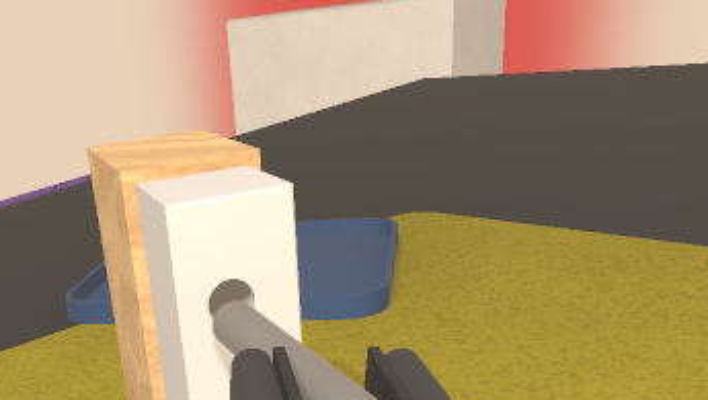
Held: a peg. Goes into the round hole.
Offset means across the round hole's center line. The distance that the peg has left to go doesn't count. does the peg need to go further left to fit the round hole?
no
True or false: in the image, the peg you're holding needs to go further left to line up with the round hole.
False
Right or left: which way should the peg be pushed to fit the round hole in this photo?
It should be pushed to the right.
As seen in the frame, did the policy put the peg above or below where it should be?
Below
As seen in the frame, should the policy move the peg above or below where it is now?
Above
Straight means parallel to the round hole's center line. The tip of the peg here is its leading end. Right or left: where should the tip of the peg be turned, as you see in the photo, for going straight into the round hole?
right
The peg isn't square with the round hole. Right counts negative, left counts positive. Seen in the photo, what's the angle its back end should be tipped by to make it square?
4.2°
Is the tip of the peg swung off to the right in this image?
No.
